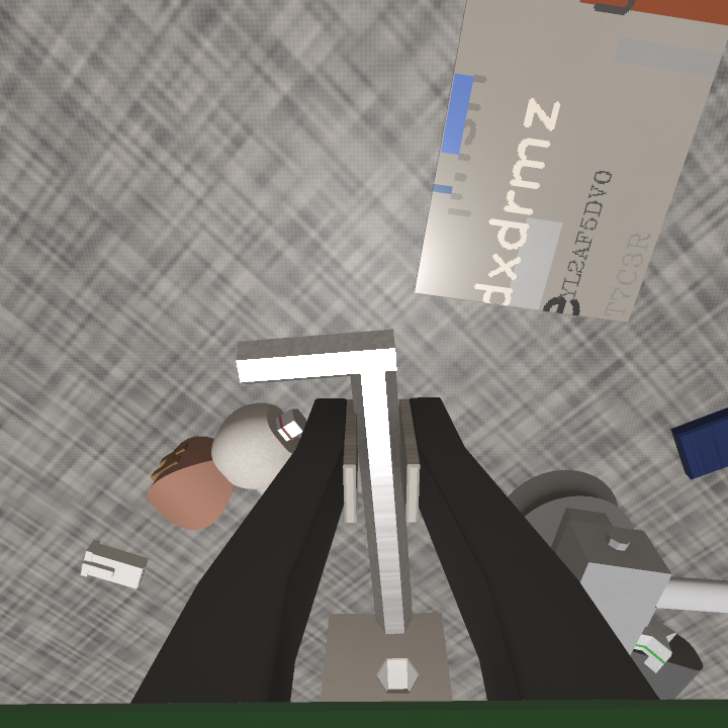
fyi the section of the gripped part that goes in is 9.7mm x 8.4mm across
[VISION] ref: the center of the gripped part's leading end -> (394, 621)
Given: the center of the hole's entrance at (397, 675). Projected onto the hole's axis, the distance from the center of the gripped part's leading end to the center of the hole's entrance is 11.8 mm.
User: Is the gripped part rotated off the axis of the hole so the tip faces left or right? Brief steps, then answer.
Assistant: Tip at (394, 621)
50 mm back along its center line: (380, 461)
If it were straight, that would be at (389, 460)
The difference has a component of 9.2 px left
At about 4.44 px/mm, that's 9.2 / 4.44 = 2.1 mm
Its rear end leans asin(2.1 / 50) = 2° that way, so its tip points right
So: Right
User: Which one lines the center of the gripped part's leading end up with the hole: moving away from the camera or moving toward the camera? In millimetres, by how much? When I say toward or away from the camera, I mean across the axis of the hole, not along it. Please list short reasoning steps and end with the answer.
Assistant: Tip at (394, 621), hole at (397, 675)
Gap along the axis ≈ 11.8 mm
Pushed straight in, it lands at (395, 652)
Its miss has a component of 22.5 px away from the camera
Scale that way ≈ 3.42 px/mm
Offset = 22.5 / 3.42 = 6.6 mm
So: 6.6 mm toward
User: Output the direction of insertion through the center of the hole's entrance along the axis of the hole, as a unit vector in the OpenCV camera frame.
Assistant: [0.04, 0.91, 0.40]
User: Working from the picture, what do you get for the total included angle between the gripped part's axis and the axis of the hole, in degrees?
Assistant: 2
